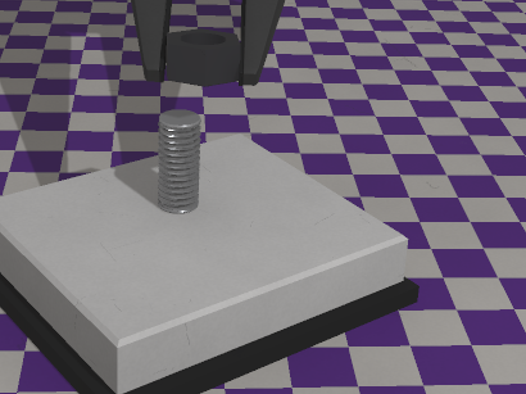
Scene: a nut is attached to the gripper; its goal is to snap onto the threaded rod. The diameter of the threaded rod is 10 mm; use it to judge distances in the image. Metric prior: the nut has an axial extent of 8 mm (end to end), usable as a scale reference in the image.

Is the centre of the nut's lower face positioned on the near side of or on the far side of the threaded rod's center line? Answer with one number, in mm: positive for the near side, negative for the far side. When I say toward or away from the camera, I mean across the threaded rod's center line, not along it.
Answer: -0.8

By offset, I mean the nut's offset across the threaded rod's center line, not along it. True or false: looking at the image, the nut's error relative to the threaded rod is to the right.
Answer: True

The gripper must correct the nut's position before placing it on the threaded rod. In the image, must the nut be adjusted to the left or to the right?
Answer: To the left

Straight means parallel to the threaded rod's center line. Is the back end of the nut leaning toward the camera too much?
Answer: No

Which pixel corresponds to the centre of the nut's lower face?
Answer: (202, 75)

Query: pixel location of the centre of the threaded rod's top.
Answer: (179, 117)

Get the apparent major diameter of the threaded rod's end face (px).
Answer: 42

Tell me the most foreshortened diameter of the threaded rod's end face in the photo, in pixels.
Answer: 17

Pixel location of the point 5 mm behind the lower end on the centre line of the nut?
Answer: (202, 53)

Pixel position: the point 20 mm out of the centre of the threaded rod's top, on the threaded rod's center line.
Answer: (181, 35)

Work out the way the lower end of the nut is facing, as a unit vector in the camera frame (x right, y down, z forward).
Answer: [-0.05, 0.94, 0.34]

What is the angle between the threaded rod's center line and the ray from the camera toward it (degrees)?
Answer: 66

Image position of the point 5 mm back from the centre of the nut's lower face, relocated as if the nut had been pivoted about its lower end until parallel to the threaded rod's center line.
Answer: (202, 54)

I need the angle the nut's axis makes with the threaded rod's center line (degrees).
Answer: 5
